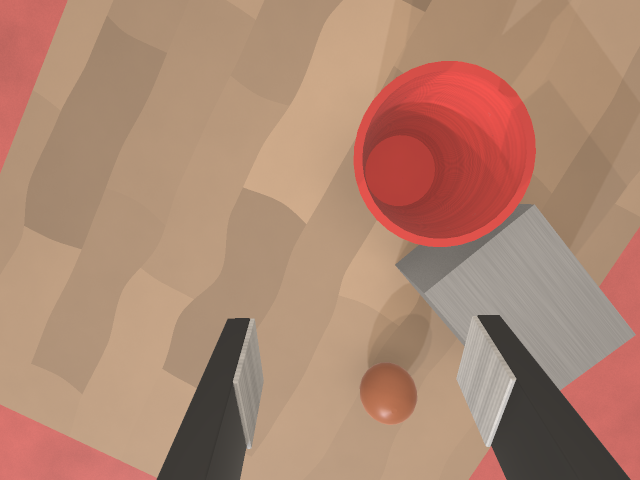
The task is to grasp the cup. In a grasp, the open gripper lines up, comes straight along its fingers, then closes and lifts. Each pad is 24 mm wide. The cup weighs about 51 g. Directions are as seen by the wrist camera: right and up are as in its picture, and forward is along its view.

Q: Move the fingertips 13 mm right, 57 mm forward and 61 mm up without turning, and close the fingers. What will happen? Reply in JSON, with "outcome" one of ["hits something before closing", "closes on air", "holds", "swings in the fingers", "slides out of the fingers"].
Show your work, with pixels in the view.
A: Open fingertips: (311, 171) and (436, 169)
Their height above the table: 60 mm
Way in: clear.
The fingers overlap it by 24 mm from their tips.
Width at the pads: 11 mm
Once gripped, the pads press on it about 20° from head-on.
Weight: about 51 g
Center of mass: (414, 166)
The pads can hold that.
Answer: {"outcome": "holds"}
